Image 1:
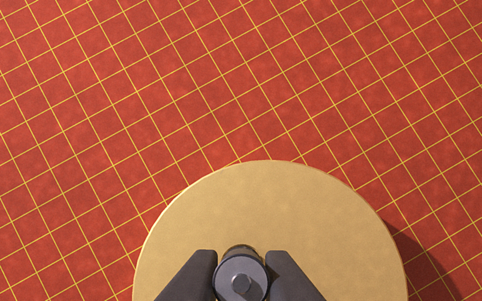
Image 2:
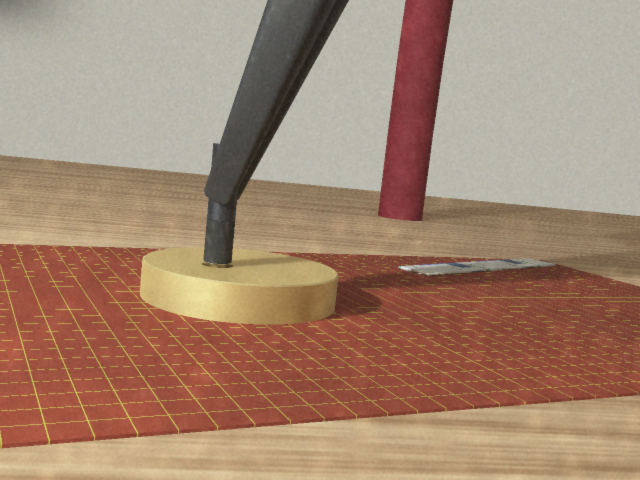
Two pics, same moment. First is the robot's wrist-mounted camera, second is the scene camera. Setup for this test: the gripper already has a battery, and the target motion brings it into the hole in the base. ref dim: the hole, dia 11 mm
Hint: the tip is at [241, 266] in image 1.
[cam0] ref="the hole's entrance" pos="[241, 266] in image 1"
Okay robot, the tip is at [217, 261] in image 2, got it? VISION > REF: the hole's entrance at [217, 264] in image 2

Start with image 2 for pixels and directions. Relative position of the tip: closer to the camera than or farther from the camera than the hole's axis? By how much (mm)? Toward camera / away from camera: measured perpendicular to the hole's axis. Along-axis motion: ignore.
0.1 mm closer
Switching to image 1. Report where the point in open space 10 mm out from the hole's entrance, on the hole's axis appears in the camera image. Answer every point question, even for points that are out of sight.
[241, 268]
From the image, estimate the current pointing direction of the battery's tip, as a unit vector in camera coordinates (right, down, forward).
[0.00, 0.16, 0.99]
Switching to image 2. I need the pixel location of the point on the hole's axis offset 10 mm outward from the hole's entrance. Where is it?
[219, 238]
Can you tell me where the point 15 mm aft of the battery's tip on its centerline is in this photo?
[220, 222]
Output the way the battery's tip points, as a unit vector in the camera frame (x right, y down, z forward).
[-0.10, 0.99, 0.13]
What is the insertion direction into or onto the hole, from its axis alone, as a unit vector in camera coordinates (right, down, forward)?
[-0.10, 0.99, 0.13]
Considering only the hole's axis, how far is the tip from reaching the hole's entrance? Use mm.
1.1 mm
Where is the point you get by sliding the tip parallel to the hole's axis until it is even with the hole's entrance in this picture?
[217, 264]
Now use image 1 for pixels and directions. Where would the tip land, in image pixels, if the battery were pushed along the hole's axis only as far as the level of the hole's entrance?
[241, 265]
